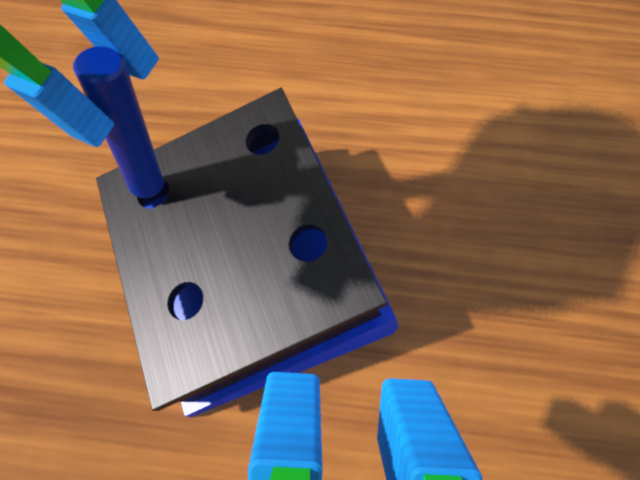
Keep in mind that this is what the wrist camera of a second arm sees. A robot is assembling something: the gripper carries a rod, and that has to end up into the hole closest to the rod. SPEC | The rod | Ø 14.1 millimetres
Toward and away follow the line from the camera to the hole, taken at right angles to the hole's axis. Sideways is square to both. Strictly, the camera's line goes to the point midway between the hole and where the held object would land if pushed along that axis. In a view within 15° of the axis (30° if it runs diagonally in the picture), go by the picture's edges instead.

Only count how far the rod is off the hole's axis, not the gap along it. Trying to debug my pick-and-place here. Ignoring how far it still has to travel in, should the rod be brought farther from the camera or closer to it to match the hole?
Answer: Farther
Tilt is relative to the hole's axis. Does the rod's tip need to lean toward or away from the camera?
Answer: It needs to lean toward the camera.
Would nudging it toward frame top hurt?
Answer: Yes
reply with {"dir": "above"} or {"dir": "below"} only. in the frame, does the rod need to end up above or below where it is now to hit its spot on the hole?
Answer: {"dir": "below"}
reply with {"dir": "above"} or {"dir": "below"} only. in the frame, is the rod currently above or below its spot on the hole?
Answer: {"dir": "above"}
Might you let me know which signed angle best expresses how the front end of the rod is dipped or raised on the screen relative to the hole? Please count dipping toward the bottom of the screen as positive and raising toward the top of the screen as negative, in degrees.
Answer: +16°
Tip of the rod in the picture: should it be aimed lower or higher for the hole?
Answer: higher
